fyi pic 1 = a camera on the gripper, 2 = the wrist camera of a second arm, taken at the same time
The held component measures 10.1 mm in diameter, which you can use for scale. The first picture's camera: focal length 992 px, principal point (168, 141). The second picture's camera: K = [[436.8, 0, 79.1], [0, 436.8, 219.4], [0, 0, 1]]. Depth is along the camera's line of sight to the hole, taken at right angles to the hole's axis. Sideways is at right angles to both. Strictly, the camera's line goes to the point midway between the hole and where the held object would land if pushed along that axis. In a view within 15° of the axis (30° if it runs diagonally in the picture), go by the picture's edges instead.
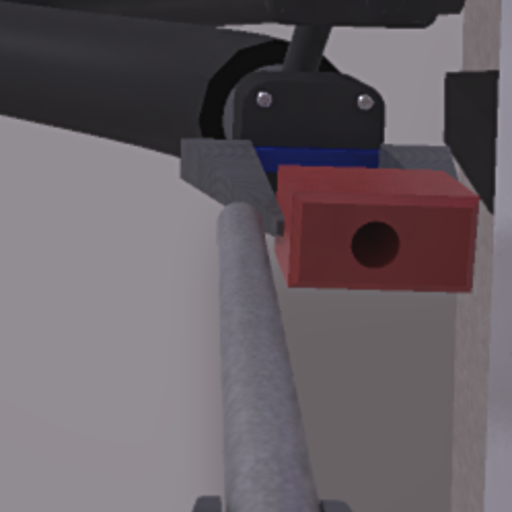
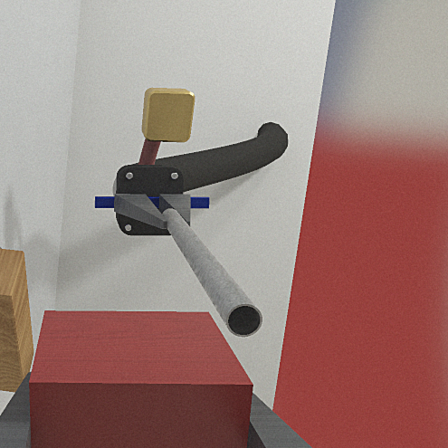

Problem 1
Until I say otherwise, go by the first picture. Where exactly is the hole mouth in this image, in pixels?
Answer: (375, 245)
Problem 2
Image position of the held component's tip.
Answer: (239, 224)
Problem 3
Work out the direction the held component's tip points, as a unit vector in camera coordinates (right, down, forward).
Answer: [0.04, -0.18, 0.98]
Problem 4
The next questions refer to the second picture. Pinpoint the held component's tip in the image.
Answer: (244, 320)
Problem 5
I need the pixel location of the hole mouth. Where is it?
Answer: (132, 347)
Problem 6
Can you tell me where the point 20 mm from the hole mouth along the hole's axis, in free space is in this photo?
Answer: (126, 314)
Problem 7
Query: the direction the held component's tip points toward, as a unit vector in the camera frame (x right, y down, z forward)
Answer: [-0.05, 0.22, -0.97]
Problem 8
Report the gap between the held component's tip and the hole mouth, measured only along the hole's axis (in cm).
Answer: 0.56 cm
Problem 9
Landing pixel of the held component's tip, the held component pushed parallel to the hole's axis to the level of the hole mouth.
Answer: (251, 330)
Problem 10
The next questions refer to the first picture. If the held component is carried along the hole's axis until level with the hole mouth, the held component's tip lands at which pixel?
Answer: (237, 218)
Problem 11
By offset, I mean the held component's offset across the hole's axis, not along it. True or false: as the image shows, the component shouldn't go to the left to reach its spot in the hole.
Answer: True
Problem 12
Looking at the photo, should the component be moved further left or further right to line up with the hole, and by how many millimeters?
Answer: Further right, 25.0 mm
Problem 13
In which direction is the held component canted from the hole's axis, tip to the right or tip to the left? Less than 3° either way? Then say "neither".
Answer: neither
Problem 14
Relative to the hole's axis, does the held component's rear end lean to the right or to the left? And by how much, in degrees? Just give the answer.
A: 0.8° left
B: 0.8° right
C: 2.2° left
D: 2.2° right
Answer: C
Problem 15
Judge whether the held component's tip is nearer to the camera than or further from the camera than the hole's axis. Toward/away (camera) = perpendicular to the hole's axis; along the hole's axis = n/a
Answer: nearer
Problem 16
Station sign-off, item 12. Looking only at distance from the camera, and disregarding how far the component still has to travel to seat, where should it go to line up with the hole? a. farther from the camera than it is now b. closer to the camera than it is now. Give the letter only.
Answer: a
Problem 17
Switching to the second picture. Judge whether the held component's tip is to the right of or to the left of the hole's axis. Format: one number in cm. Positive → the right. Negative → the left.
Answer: 3.11
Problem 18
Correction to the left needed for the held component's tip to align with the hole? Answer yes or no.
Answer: yes
